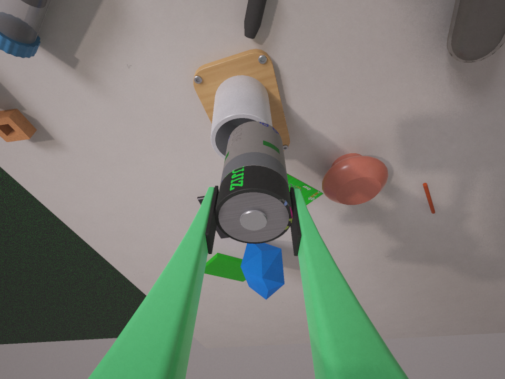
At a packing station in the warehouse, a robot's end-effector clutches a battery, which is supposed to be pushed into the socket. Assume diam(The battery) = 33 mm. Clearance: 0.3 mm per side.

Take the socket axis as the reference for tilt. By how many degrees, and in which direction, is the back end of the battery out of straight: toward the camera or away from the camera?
10°, toward the camera
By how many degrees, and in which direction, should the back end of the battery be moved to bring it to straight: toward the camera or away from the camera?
10°, away from the camera
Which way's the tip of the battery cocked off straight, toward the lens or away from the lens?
Away
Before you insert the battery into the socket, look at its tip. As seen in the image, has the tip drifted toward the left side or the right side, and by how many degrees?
The right side, 3 degrees
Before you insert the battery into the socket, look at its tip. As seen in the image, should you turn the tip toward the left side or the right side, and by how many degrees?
The left side, 3 degrees
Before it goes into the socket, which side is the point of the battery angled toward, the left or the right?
It's angled toward the right.
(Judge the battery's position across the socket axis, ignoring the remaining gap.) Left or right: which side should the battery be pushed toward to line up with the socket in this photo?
left
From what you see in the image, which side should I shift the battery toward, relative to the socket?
The left
